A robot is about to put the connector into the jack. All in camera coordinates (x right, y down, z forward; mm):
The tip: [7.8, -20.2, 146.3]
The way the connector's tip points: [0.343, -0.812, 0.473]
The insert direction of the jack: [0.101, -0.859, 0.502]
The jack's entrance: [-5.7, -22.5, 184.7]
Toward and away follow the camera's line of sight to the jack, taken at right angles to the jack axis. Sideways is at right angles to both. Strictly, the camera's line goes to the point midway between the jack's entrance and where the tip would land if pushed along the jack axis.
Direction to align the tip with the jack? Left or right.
left

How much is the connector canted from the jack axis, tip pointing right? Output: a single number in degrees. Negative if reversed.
14

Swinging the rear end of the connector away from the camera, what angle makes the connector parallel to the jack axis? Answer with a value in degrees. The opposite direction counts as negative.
-1

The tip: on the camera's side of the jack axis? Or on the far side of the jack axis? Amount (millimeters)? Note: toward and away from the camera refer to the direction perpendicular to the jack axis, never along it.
33.0 mm to the camera's side
